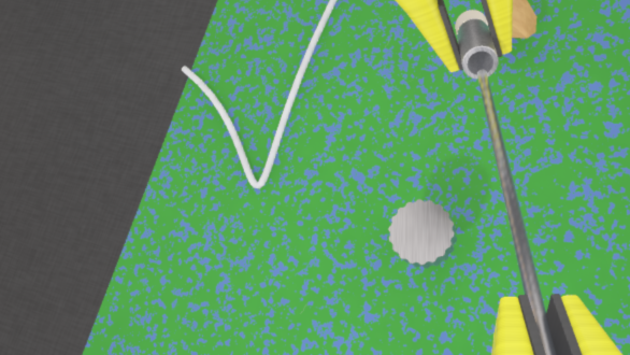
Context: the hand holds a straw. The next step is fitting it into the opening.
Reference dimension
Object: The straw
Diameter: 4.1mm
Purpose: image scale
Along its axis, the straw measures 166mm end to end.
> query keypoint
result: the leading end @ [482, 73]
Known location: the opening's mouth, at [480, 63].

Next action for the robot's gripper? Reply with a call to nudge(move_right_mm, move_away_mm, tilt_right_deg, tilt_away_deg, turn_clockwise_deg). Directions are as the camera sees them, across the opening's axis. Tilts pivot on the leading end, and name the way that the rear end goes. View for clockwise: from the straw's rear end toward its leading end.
nudge(0.4, -1.4, 0, -1, 0)
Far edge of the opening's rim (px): [483, 74]
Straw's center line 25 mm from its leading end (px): [488, 103]
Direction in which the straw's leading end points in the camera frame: [0.05, -0.61, 0.79]
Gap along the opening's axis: 7.1 mm
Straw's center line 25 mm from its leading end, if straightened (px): [489, 103]
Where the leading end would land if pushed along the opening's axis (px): [480, 66]
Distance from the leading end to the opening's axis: 1.5 mm
